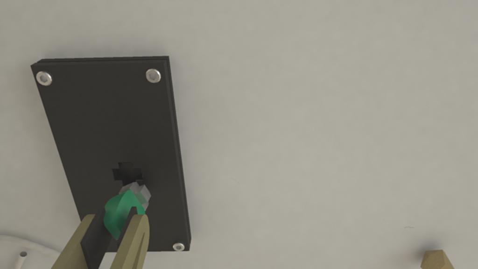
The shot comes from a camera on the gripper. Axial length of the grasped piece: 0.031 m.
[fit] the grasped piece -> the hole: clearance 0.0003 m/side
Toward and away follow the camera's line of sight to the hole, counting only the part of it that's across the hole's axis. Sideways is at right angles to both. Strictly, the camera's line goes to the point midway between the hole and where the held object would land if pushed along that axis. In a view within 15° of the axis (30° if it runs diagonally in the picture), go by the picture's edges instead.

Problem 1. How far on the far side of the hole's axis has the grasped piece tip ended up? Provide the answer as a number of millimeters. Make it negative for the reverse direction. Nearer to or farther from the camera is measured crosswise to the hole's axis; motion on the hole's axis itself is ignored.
4.3
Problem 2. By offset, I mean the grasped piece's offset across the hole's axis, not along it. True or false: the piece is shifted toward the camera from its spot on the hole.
False
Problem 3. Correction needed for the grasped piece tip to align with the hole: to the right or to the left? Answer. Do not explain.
Left
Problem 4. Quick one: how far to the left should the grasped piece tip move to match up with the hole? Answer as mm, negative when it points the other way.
8.6
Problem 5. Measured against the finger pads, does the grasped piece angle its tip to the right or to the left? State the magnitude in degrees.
4° right
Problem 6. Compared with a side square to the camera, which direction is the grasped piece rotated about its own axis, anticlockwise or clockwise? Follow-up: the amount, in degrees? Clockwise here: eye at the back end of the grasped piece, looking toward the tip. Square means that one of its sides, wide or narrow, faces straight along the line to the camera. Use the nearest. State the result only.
31° clockwise
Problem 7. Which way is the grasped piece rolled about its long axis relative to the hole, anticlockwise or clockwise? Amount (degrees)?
25° anticlockwise
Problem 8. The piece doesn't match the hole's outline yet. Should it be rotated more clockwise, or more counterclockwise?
It should be rotated more clockwise.
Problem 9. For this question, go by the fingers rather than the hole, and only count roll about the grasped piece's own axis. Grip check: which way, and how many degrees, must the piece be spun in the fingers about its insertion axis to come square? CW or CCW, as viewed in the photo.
CW 27°
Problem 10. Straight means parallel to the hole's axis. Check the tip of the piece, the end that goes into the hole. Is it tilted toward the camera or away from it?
Away from it
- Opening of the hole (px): (127,174)
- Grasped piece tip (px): (138,191)
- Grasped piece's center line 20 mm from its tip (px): (123,215)
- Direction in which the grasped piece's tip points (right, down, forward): [0.07, -0.40, 0.91]
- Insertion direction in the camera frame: [0.00, -0.48, 0.88]
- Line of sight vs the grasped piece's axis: 39°
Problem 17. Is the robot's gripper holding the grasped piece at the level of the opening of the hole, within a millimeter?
No
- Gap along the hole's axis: 4.3 mm
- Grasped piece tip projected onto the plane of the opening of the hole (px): (140,186)
